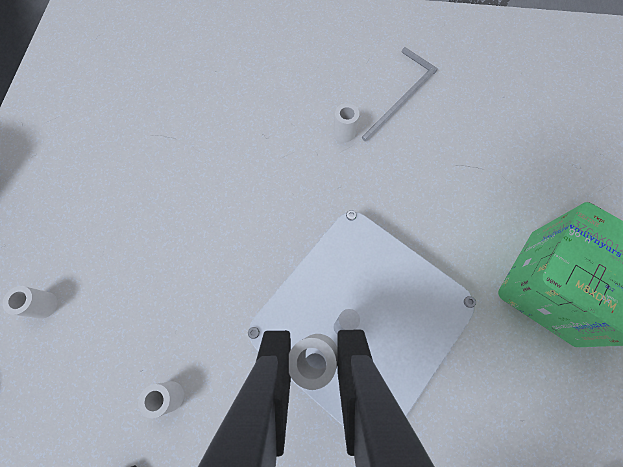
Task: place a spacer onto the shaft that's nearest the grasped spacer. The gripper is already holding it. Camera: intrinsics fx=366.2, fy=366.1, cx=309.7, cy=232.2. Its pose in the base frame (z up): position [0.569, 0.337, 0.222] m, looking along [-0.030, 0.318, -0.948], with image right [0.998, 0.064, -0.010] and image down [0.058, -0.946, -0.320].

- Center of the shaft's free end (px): (315, 364)
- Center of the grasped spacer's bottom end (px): (318, 355)
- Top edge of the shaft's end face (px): (315, 353)
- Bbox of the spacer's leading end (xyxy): [297, 333, 339, 377]
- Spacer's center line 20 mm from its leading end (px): (312, 362)
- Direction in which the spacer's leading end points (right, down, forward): [0.12, 0.21, 0.97]
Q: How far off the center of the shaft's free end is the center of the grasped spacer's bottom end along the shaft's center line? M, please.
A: Hard to tell from nearly end-on: about 0.000 to 0.016 m. A side view would help.
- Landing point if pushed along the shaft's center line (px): (317, 355)
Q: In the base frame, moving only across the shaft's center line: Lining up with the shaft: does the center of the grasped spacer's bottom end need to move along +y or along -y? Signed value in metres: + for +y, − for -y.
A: -0.004
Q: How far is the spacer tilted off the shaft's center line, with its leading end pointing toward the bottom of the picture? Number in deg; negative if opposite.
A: -7
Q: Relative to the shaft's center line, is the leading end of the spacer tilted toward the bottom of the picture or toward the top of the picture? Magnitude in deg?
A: Up, 7 degrees
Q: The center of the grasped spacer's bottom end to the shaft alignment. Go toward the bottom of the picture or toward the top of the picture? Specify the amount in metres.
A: Down, 0.004 m
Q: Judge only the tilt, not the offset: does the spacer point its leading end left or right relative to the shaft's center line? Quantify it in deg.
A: Right, 6 degrees
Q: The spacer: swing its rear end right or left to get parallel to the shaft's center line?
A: Right
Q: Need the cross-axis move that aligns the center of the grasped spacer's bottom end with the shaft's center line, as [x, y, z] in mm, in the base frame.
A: [-0.9, -3.7, 0.0]
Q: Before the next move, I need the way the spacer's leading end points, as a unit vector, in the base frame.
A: [0.10, 0.12, -0.99]
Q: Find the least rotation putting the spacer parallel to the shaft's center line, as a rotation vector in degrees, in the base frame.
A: [-7, 6, 0]
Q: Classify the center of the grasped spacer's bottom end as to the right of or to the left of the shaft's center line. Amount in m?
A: Right, 0.001 m
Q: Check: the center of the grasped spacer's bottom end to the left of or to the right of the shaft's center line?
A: Right
